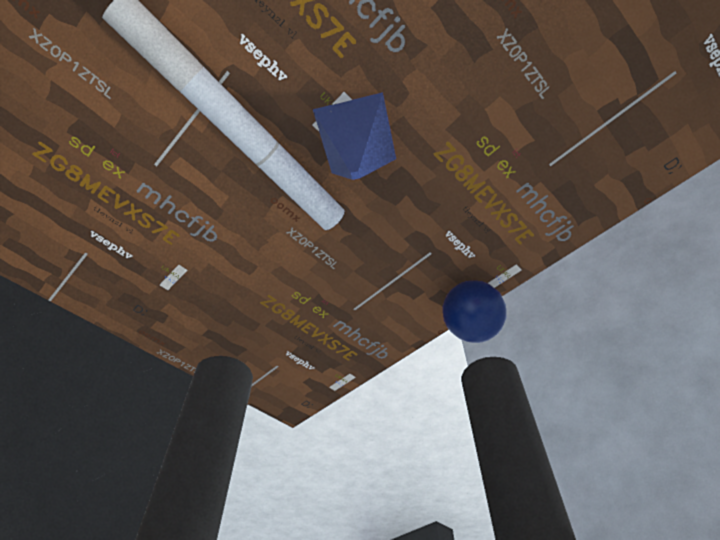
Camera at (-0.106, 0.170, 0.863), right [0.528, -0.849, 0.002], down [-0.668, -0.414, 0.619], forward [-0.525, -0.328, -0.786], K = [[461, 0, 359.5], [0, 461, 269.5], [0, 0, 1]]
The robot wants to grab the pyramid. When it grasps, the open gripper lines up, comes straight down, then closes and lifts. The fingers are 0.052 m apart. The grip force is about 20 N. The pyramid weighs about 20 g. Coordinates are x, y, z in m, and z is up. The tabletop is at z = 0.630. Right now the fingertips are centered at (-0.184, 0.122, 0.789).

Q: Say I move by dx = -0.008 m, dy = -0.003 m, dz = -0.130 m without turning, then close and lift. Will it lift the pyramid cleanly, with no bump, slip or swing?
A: Yes

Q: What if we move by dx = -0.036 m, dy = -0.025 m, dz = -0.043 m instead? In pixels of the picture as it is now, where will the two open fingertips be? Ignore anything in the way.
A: (294, 358) and (430, 358)

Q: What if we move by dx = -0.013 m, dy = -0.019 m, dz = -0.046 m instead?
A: (311, 309) and (456, 309)

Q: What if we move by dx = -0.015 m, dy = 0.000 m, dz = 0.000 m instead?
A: (230, 403) and (425, 403)

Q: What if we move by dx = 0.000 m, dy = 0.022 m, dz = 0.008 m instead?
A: (155, 368) and (390, 369)

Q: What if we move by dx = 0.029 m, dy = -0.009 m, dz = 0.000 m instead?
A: (342, 315) and (575, 315)

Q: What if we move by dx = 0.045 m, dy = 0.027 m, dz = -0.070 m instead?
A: (274, 73) and (447, 75)

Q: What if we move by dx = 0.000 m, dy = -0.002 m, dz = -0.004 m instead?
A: (263, 362) and (464, 362)
